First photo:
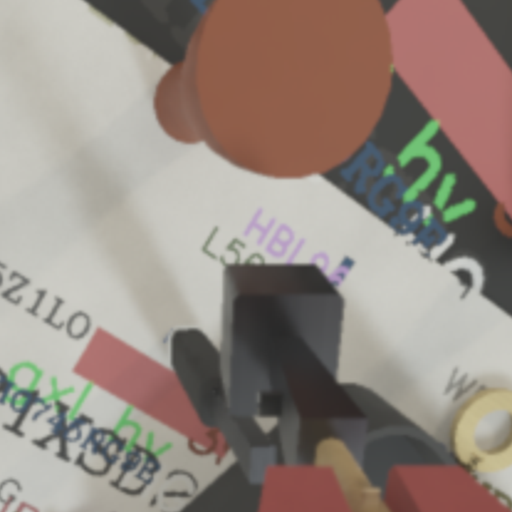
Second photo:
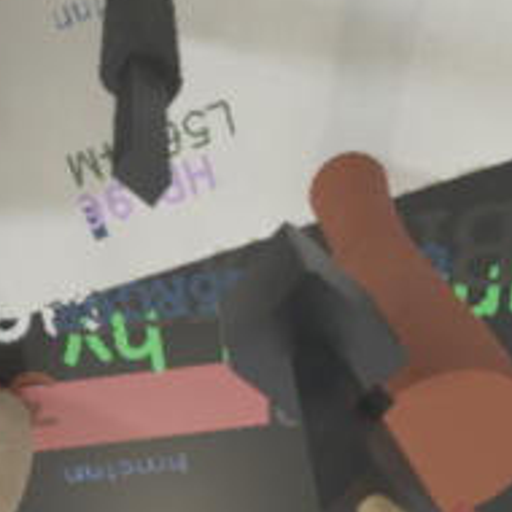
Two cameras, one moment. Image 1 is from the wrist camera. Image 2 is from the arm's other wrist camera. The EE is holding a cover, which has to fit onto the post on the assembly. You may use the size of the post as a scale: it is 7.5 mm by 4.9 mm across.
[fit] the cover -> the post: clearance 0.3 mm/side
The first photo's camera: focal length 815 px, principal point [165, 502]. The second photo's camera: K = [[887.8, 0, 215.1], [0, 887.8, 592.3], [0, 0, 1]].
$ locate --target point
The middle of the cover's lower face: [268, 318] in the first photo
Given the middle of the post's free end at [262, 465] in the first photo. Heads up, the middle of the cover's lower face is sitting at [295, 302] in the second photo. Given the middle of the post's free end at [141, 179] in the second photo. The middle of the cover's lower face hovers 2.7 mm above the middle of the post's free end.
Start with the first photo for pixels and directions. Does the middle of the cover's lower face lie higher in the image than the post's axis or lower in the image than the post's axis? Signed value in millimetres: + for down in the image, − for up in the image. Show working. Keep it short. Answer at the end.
Leading end at [268, 318], post at [262, 465]
Gap along the axis ≈ 2.7 mm
Pushed straight on, it lands at [265, 316]
Its miss has a component of 149.3 px up in the image
Scale that way ≈ 5.15 px/mm
Offset = 149.3 / 5.15 = 29.0 mm
Answer: -29.0
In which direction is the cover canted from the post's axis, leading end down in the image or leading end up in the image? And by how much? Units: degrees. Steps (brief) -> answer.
Leading end at [268, 318]
50 mm back along its center line: [315, 428]
If it were straight, that would be at [365, 397]
The difference has a component of 29.8 px down in the image
At about 7.8 px/mm, that's 29.8 / 7.8 = 3.8 mm
Its tail end leans asin(3.8 / 50) = 4° that way, so its leading end points up in the image
Answer: 4 degrees up
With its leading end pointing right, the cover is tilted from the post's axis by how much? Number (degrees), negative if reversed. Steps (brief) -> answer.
Leading end at [268, 318]
50 mm back along its center line: [315, 428]
If it were straight, that would be at [365, 397]
The difference has a component of 46.4 px left
At about 7.8 px/mm, that's 46.4 / 7.8 = 5.9 mm
Its tail end leans asin(5.9 / 50) = 7° that way, so its leading end points right
Answer: 7
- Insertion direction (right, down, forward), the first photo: [-0.12, -0.40, 0.91]
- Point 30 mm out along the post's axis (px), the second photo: [142, 281]
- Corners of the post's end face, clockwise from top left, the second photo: [130, 146], [173, 182], [152, 209], [109, 175]
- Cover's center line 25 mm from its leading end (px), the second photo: [323, 371]
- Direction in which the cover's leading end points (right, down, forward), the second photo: [-0.08, -0.62, 0.78]
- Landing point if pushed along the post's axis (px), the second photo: [293, 294]
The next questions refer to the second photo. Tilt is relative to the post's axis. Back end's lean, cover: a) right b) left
a
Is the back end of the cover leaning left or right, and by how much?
Right, 2°
